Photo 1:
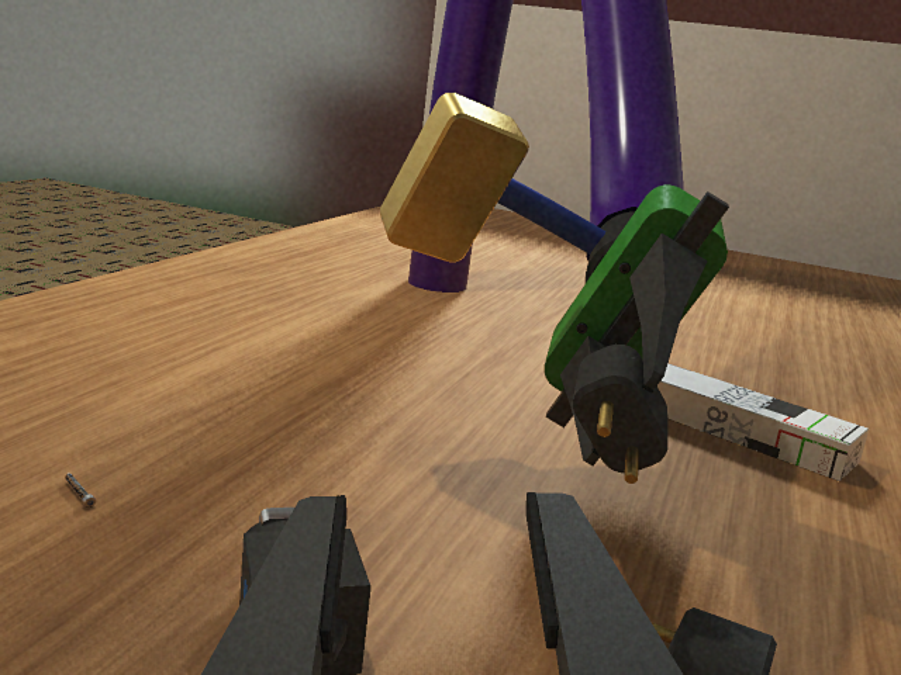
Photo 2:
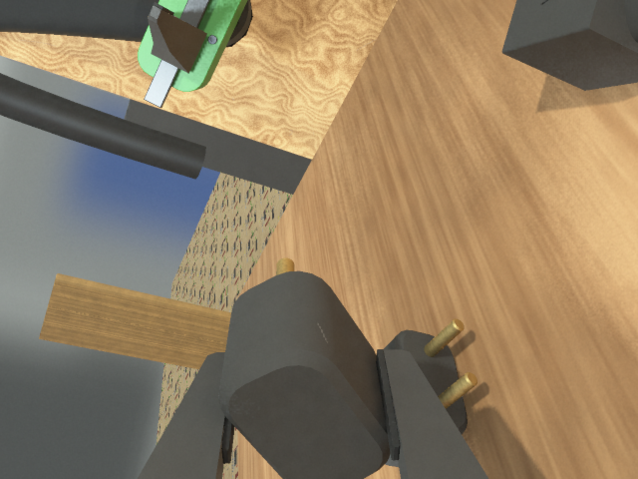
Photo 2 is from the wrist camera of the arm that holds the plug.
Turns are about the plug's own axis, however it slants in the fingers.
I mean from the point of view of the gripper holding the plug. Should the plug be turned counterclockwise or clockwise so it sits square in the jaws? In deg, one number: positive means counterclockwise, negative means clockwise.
-30
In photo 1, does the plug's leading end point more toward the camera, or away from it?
Toward
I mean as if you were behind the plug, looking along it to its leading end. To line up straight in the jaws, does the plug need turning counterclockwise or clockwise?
Clockwise
